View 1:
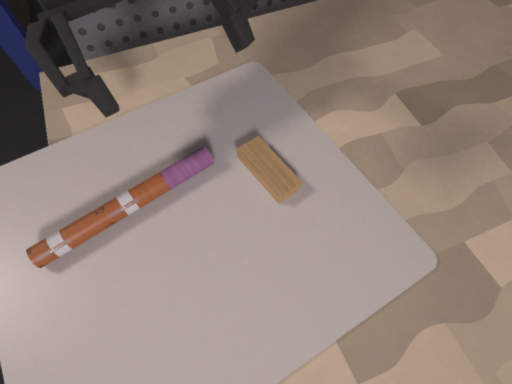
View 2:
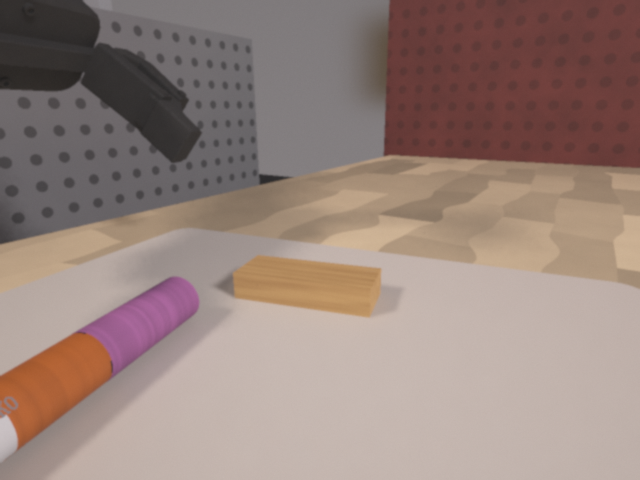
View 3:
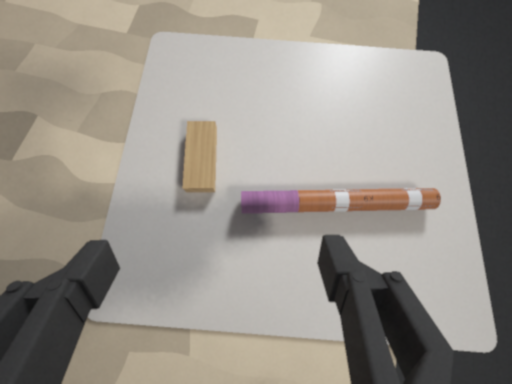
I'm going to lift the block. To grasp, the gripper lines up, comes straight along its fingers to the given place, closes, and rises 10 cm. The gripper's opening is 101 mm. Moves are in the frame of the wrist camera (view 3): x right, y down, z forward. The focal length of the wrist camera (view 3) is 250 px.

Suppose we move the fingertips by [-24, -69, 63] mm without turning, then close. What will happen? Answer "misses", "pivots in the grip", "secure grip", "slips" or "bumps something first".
secure grip
